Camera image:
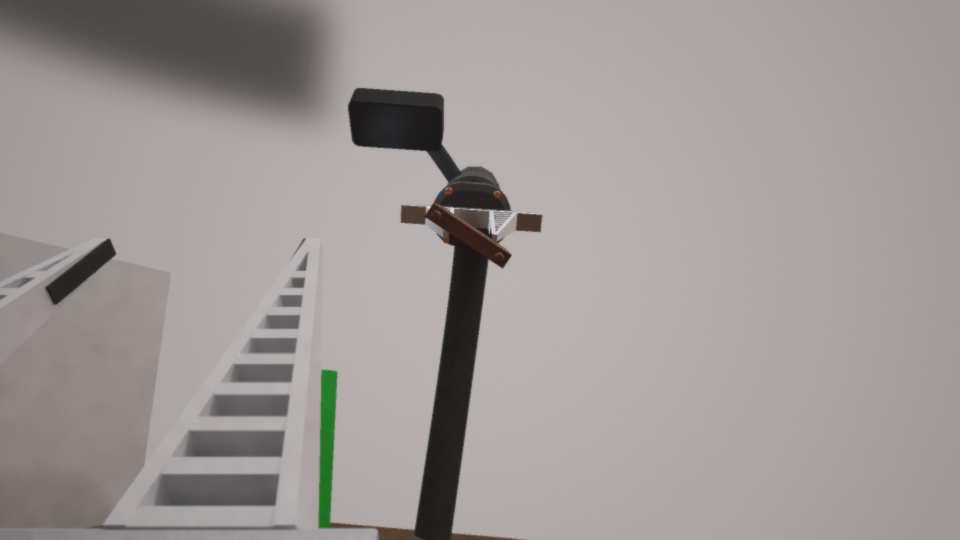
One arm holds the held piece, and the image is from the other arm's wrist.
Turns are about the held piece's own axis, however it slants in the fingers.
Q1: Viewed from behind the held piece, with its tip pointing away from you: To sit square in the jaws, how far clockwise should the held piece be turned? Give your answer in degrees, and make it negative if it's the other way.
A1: +30

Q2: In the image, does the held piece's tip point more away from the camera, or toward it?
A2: Toward

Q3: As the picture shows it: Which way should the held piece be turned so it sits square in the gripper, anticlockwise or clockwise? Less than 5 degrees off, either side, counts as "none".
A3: Anticlockwise

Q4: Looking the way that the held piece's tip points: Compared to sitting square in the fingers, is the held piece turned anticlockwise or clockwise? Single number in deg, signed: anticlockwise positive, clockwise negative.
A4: +30

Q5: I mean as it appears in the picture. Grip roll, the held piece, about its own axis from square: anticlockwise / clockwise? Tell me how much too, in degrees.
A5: Clockwise, 30 degrees
